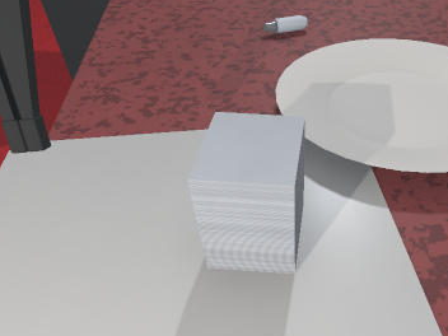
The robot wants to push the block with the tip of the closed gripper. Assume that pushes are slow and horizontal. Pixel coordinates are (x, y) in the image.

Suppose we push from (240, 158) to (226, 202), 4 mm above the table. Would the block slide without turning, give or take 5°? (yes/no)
no
